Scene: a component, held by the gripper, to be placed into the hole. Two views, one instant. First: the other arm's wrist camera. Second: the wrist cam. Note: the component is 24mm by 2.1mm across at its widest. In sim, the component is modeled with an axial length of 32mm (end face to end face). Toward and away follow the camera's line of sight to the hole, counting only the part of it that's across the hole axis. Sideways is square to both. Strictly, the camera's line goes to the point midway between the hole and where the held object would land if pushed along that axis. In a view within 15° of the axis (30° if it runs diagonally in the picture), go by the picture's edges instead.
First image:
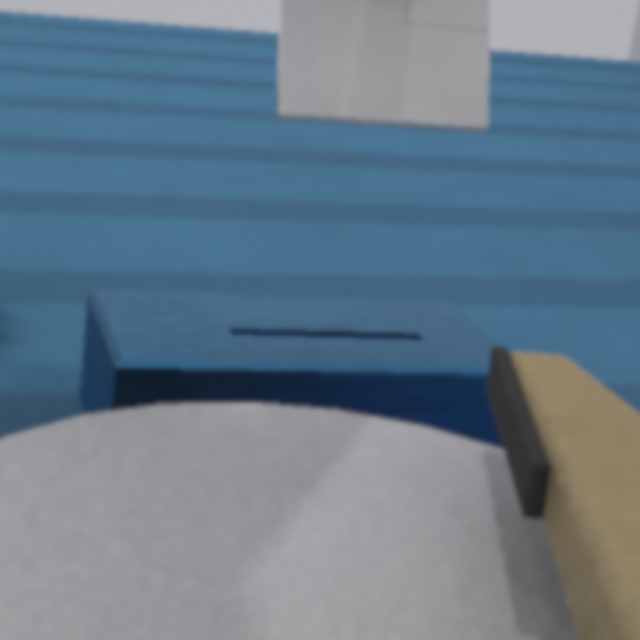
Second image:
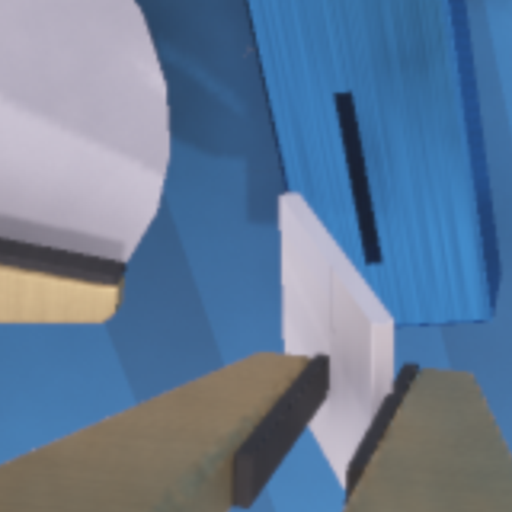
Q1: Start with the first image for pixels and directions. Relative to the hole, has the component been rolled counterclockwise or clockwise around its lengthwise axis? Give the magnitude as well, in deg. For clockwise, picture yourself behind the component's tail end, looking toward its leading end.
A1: 10° clockwise
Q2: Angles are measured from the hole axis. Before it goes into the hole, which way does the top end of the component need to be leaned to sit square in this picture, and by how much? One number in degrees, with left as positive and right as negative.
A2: -6°
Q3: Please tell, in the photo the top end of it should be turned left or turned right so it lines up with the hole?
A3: right
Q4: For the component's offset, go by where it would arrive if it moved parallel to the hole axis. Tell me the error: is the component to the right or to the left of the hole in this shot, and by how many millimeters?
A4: To the right, 3 millimeters
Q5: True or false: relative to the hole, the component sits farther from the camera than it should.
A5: False
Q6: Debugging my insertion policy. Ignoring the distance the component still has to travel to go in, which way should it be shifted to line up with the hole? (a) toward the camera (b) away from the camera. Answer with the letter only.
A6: b
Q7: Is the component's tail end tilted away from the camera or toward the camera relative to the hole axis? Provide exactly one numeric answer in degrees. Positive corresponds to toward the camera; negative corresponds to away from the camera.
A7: -28
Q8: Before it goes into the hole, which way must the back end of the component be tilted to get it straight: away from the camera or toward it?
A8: The back end must be tilted 28° toward the camera.
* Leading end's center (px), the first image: (382, 124)
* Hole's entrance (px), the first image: (327, 334)
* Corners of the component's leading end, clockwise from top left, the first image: (278, 114), (488, 128), (483, 134), (275, 119)
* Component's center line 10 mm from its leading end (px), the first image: (384, 40)
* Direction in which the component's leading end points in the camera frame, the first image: [-0.04, 0.98, -0.17]
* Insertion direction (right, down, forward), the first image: [-0.12, 0.94, 0.32]
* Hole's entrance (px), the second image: (359, 181)
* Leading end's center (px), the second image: (291, 290)
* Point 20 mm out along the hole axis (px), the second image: (328, 248)
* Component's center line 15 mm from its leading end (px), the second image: (329, 351)
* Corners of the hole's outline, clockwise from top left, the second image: (333, 93), (352, 91), (383, 263), (365, 265)
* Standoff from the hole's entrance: 27 mm
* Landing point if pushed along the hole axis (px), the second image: (336, 196)
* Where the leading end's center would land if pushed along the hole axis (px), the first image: (350, 344)
